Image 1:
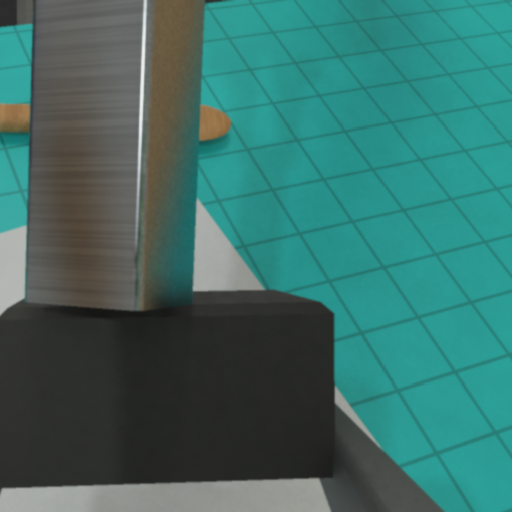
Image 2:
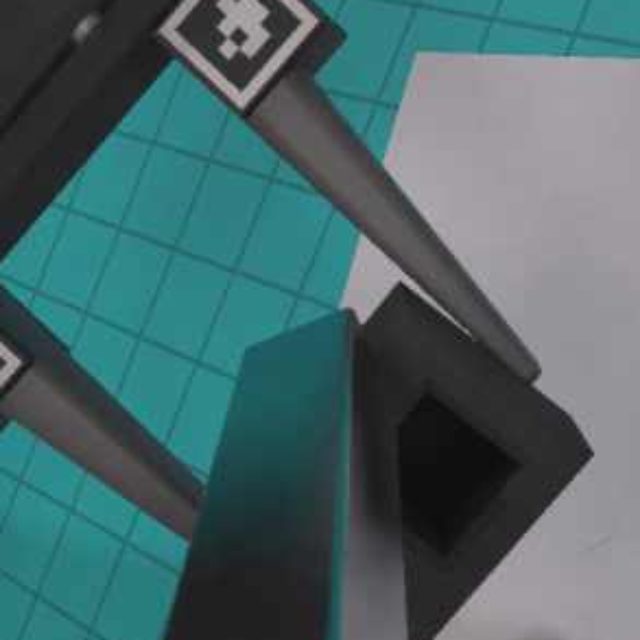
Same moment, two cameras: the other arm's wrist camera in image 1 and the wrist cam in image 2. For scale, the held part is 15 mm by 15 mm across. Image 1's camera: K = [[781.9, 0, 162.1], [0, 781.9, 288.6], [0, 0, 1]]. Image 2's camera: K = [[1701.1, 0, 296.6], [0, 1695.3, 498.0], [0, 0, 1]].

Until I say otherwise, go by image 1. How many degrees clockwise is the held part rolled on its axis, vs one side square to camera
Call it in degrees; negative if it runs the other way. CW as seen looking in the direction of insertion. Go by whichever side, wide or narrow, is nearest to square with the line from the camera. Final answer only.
29
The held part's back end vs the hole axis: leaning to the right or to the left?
right
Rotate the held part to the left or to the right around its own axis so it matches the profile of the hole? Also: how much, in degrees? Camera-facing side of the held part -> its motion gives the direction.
right, 29°
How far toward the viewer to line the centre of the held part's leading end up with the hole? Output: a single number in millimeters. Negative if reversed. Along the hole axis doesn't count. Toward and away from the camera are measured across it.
-19.7
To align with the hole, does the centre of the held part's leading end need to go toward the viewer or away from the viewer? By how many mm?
away, 19.7 mm
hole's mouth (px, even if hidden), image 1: [117, 297]
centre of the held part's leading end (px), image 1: [111, 303]
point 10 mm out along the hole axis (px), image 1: [116, 227]
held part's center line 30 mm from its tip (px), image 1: [120, 42]
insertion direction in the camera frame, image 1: [0.01, 1.00, 0.05]
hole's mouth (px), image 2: [436, 478]
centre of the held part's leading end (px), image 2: [319, 381]
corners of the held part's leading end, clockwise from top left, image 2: [240, 349], [352, 304], [397, 413], [287, 456]
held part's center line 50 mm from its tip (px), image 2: [305, 515]
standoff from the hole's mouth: 0.7 mm
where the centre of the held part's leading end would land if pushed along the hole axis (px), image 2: [319, 380]
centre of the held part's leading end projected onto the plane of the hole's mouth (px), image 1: [111, 308]
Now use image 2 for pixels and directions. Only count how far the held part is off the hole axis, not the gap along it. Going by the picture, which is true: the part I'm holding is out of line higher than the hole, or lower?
higher
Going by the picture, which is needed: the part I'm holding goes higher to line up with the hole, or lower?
lower
